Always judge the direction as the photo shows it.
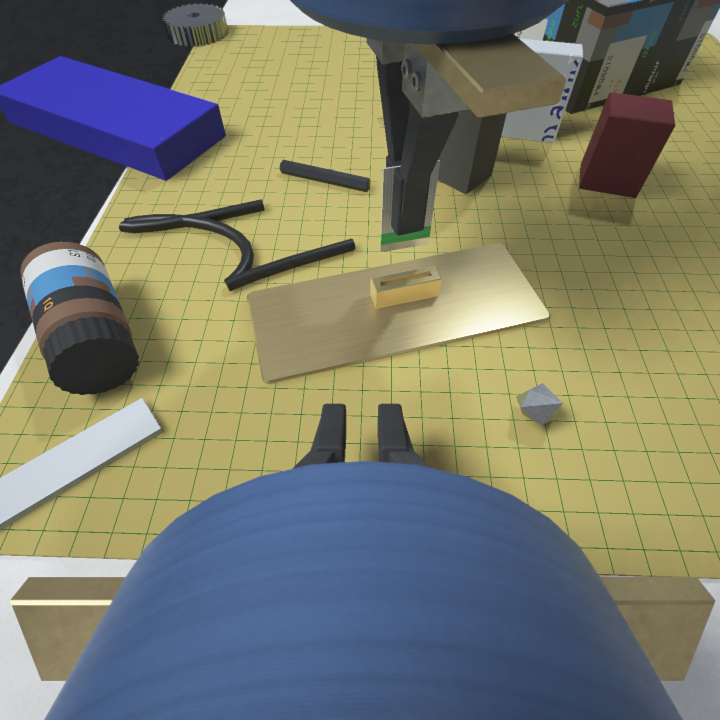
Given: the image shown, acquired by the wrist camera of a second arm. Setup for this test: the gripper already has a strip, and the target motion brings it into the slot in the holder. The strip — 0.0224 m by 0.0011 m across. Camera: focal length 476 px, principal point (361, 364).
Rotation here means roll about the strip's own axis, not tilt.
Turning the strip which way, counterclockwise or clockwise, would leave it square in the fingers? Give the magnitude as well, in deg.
Counterclockwise, 4 degrees
